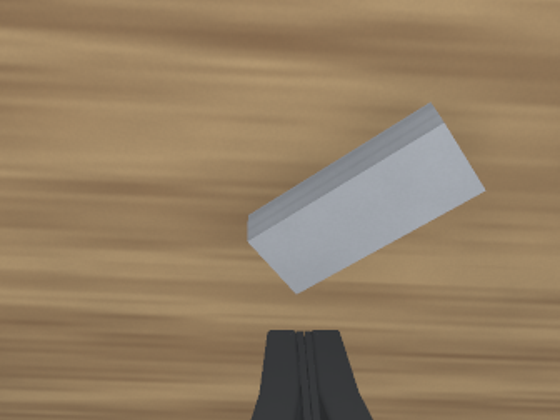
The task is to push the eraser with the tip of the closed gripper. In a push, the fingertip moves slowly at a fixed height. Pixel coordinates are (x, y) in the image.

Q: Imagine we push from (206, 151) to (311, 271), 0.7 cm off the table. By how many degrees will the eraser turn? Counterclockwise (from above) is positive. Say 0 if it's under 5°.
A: 48
